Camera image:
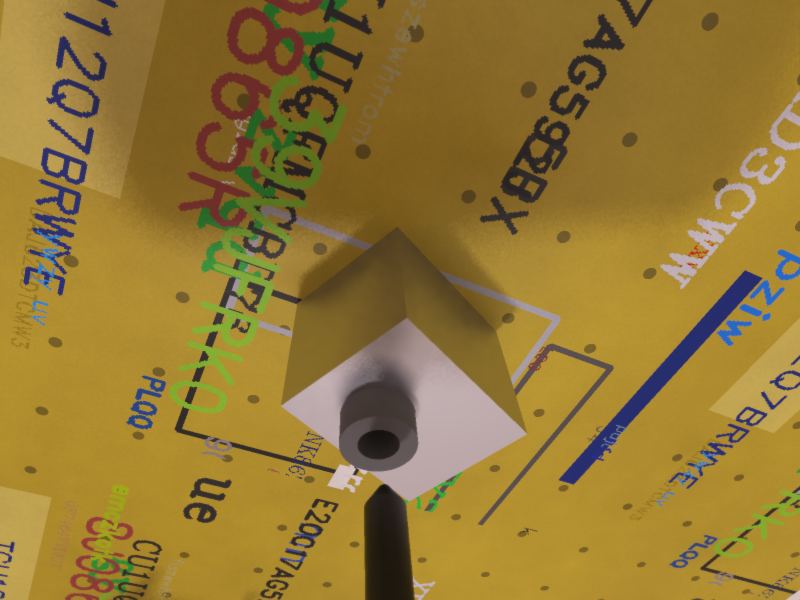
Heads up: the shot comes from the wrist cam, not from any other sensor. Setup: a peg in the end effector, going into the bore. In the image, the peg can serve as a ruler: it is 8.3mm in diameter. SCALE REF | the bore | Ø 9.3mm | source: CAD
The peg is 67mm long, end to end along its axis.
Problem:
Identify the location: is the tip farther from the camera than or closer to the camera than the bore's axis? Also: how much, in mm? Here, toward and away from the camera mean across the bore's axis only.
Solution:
0 mm
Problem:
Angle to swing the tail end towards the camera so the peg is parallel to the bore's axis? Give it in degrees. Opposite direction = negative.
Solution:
-3
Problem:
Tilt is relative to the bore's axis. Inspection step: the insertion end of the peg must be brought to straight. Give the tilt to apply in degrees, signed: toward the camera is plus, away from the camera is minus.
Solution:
3°
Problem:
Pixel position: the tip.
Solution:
(384, 488)
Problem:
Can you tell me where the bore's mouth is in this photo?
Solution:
(378, 444)
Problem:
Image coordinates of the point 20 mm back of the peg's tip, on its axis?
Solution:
(388, 577)
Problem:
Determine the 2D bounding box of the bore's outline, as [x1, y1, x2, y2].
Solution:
[357, 429, 399, 459]
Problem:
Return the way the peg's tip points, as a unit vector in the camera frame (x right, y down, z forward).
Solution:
[-0.06, -0.51, 0.86]
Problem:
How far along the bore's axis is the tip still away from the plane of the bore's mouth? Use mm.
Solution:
12 mm
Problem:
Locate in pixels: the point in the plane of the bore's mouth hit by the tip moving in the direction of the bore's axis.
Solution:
(382, 444)
